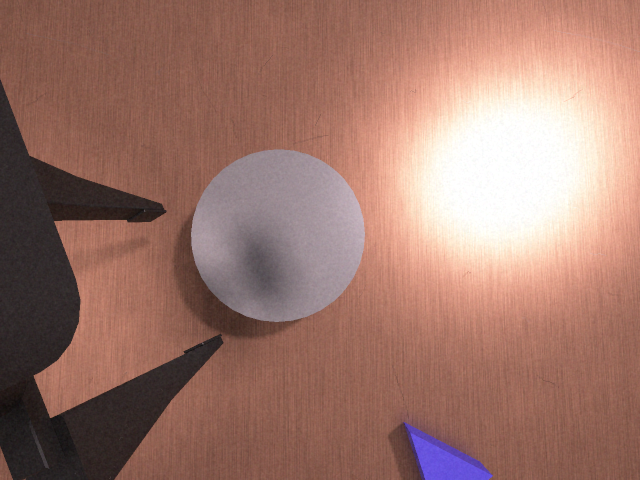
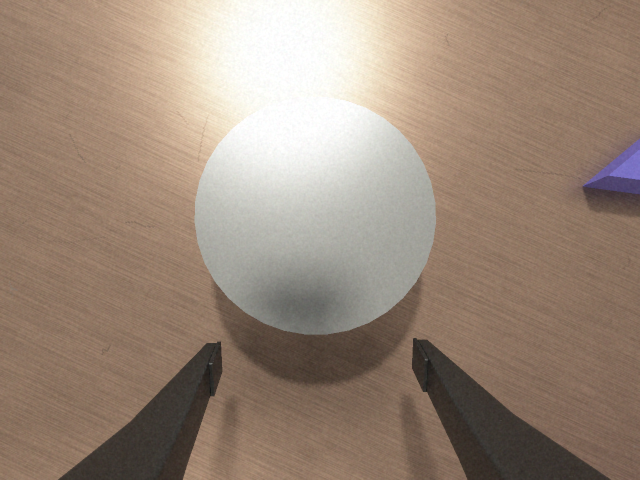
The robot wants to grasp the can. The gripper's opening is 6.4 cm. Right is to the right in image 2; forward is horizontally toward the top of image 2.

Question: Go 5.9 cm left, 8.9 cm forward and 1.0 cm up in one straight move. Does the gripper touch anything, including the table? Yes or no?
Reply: No
